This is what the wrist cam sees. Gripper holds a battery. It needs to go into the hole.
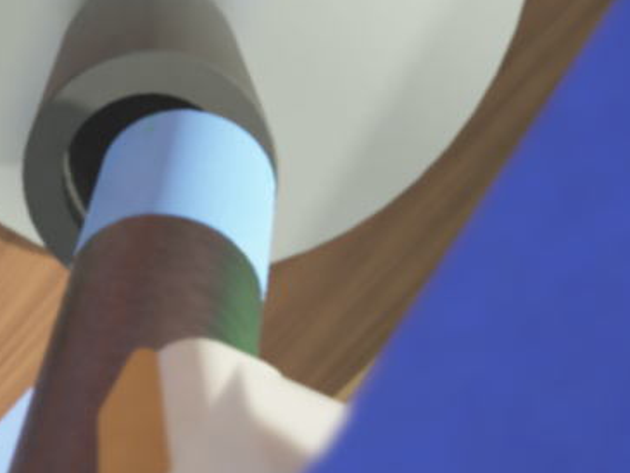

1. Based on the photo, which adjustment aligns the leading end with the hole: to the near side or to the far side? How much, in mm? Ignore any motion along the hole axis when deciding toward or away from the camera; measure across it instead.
0 mm
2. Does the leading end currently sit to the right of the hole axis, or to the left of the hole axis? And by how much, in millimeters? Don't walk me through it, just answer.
Right, 5 mm
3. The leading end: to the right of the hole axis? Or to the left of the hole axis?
Right
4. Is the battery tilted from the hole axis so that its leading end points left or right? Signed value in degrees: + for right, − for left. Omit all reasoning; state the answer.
+9
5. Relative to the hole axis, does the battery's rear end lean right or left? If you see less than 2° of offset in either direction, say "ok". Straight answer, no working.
Left
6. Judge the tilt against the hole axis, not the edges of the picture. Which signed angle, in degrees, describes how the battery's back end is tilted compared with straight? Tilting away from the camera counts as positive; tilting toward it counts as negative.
+15°
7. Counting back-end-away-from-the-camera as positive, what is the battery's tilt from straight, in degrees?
15 degrees
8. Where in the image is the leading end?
(186, 187)
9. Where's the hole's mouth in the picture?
(149, 180)
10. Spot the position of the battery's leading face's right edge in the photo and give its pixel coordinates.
(274, 188)
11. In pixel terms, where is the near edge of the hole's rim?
(143, 92)
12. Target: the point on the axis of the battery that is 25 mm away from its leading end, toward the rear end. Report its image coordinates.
(160, 315)
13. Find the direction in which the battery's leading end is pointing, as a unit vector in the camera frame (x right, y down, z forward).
[0.17, -0.65, 0.74]
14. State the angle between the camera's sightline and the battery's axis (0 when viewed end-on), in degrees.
33°
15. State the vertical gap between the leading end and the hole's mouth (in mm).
5 mm
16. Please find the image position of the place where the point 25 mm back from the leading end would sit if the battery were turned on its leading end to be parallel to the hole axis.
(194, 261)
